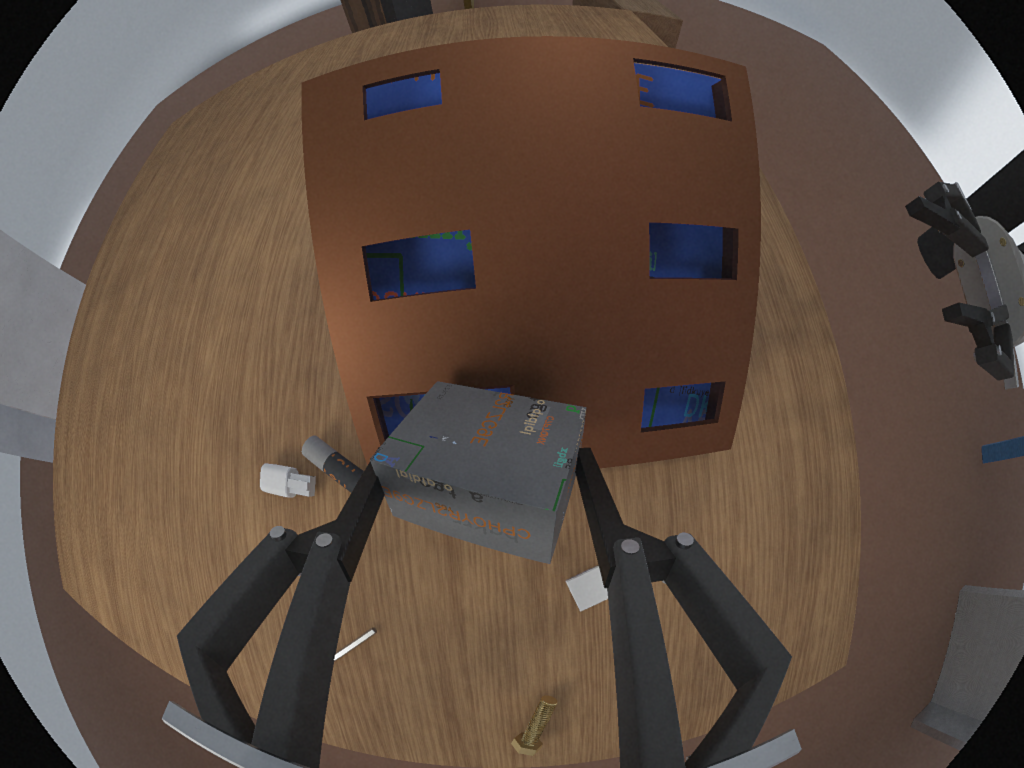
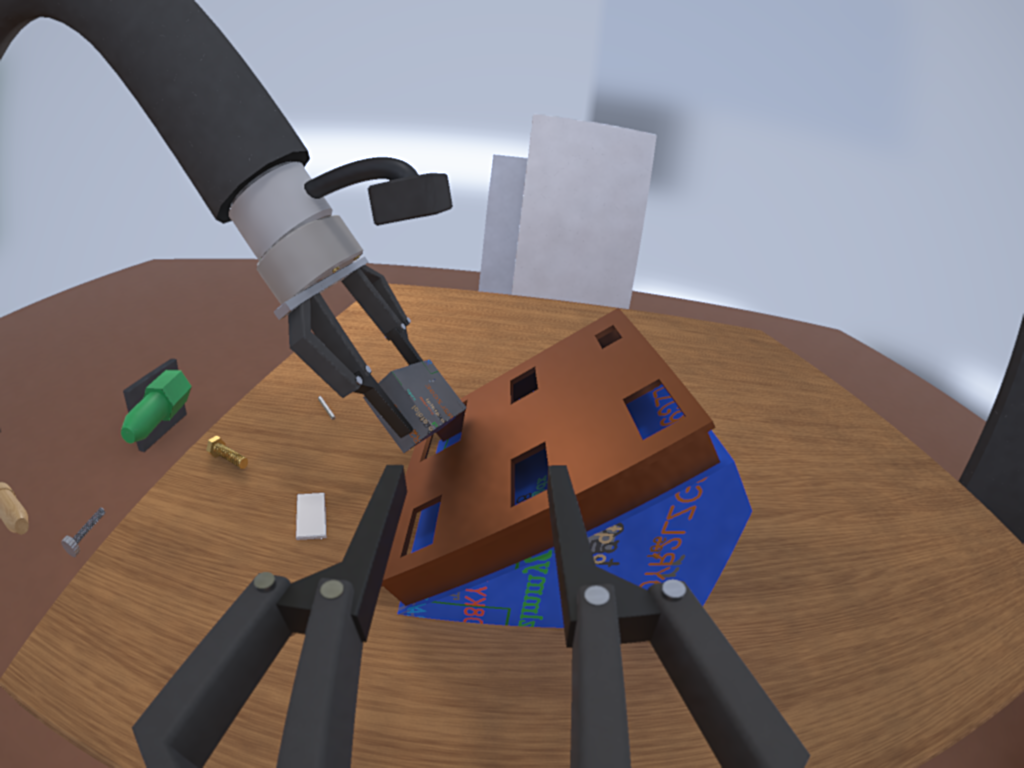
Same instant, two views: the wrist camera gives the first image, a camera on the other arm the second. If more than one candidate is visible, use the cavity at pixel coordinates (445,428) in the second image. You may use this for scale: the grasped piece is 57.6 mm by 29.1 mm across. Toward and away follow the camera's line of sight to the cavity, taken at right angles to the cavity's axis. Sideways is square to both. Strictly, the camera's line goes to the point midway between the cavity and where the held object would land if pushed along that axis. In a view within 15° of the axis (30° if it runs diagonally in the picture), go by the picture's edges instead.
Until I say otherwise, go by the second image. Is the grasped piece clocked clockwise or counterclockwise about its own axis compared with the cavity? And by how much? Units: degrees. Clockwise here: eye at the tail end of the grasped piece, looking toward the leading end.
clockwise, 5°
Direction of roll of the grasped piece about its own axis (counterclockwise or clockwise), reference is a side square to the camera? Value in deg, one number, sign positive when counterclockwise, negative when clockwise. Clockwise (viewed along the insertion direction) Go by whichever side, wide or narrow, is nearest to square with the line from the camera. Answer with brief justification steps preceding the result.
Across its leading end, its midline runs from x=423, y=440 to x=451, y=417
Square to the camera, that would run from x=420, y=442 to x=453, y=416
So it's rolled about 29° clockwise
So: -29
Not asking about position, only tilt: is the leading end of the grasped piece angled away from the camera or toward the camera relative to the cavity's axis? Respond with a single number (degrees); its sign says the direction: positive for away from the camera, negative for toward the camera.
-22
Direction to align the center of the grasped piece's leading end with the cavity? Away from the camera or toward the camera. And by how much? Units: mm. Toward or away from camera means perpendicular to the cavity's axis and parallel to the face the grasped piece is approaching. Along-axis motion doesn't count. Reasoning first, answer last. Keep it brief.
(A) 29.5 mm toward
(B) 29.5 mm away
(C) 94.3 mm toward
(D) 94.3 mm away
The second image: leading end at x=437, y=429, cavity at x=445, y=428
The first image: leading end at x=508, y=424, cavity at x=443, y=427
Let g be the gap along the axis, d the offset away from the second image's camera, and s the offset to the right in the second image
s ≈ -4.8 mm
In the second image it looks 3.0 mm out along the axis: 0.94 g + 0.34 d = 3.0
In the first image it looks 23.3 mm across the axis (right is positive): -0.67 d - 0.74 s = 23.3
Solving: g = 13.9 mm, d = -29.5 mm
So: B
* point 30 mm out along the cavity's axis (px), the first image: x=432, y=469
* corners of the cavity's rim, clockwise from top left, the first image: x=371, y=400, x=509, y=389, x=515, y=453, x=388, y=460
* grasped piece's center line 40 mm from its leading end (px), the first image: x=466, y=503
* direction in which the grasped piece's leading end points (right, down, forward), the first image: [0.32, -0.53, 0.78]
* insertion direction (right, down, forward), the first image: [-0.01, -0.41, 0.91]
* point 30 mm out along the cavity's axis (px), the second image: x=421, y=398
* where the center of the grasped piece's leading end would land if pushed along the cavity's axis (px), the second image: x=448, y=444
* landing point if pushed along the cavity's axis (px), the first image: x=508, y=407
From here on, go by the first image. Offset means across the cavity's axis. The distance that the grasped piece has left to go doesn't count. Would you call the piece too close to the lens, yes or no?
Yes
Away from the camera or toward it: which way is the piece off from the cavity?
toward
